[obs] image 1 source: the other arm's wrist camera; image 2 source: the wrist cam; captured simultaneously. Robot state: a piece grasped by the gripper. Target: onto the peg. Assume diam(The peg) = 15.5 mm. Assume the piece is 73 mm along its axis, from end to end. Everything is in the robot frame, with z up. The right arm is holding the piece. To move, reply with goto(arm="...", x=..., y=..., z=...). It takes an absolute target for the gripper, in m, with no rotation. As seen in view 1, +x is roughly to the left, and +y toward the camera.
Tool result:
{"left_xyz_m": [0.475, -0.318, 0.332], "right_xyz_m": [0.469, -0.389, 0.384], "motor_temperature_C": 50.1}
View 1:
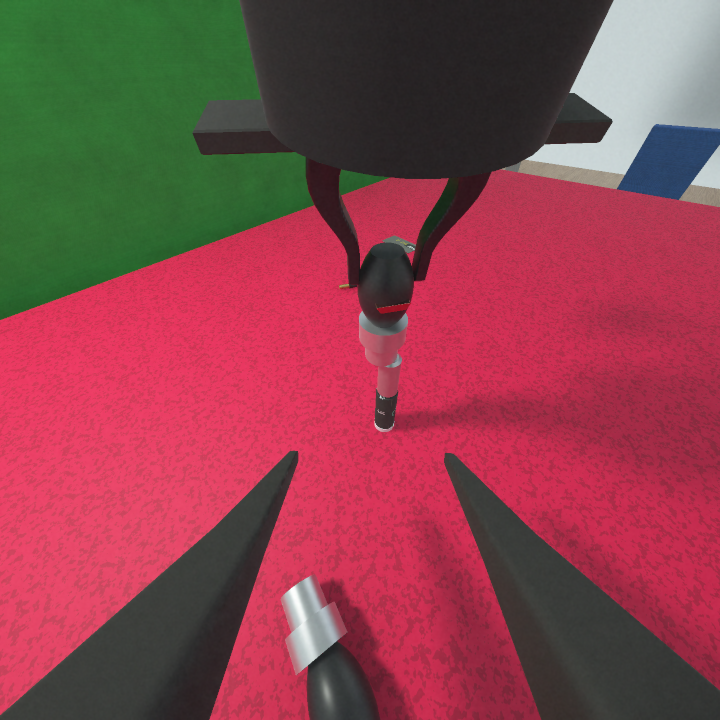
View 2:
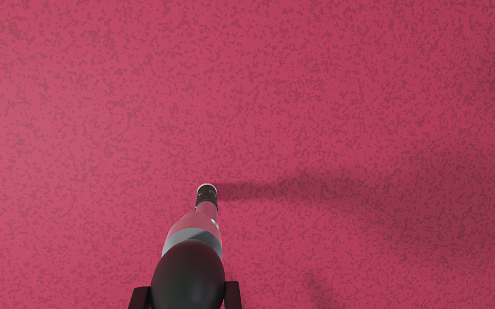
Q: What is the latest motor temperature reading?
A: 50.1 C
